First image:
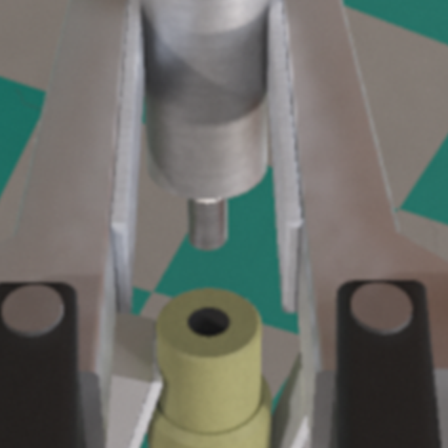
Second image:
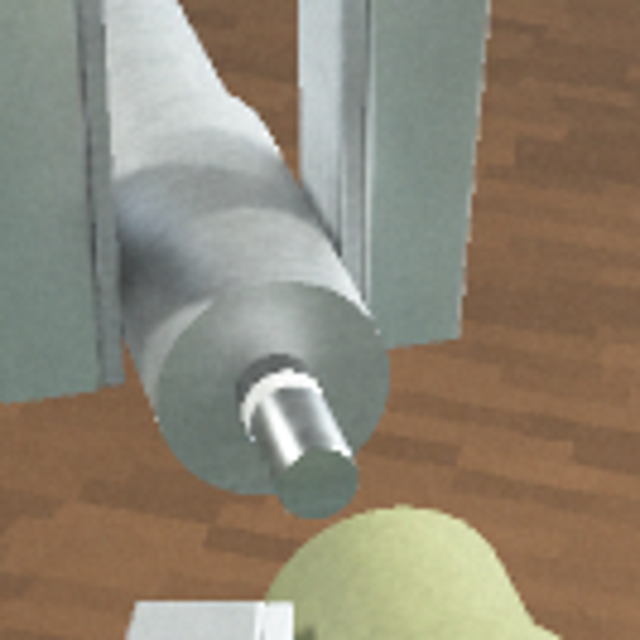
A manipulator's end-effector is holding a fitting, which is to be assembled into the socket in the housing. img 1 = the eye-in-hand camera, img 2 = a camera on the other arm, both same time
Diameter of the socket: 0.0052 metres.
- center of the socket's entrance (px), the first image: [208, 321]
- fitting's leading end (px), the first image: [207, 238]
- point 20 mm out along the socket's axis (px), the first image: [208, 187]
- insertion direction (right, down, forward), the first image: [0.00, 0.90, 0.45]
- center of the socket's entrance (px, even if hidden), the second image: [382, 613]
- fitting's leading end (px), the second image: [319, 484]
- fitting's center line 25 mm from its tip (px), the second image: [220, 275]
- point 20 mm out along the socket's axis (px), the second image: [290, 418]
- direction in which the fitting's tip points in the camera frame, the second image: [0.28, 0.53, -0.80]
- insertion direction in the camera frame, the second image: [0.28, 0.53, -0.80]
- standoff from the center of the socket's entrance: 13 mm
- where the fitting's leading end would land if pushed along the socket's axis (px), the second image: [379, 614]
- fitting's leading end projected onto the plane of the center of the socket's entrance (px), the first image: [207, 321]
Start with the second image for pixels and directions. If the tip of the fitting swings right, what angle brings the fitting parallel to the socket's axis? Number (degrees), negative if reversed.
-0.3
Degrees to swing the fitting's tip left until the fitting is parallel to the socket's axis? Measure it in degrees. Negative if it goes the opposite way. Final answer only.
0.3
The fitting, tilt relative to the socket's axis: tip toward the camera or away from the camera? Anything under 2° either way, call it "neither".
neither
